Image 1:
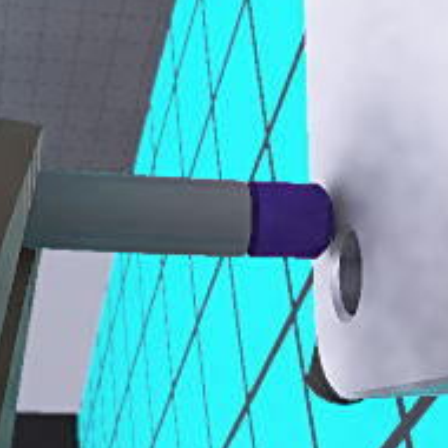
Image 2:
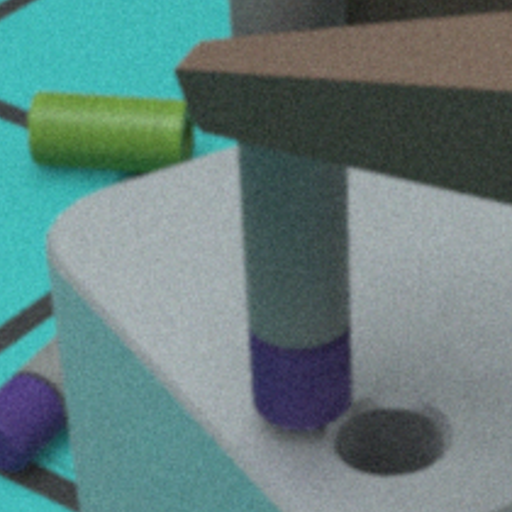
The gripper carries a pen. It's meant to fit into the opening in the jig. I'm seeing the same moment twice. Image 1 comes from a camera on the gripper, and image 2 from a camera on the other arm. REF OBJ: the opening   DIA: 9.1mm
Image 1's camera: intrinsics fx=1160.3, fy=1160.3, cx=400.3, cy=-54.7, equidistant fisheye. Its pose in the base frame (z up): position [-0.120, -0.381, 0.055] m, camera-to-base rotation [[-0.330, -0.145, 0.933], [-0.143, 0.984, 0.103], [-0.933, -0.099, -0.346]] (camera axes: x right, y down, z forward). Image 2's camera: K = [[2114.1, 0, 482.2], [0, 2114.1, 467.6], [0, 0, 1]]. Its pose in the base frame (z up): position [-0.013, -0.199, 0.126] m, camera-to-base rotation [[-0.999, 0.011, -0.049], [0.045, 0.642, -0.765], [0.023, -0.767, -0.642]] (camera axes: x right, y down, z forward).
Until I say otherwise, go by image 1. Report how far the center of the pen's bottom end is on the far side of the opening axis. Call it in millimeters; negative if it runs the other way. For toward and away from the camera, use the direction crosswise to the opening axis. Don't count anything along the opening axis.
5
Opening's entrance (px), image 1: [345, 273]
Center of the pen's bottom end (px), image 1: [324, 221]
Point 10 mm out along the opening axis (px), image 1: [251, 271]
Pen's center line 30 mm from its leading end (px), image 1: [46, 208]
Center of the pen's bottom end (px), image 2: [302, 406]
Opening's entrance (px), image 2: [389, 434]
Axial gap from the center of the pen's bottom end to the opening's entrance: 1 mm
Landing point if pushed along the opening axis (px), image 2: [303, 412]
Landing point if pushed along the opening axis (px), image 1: [330, 221]
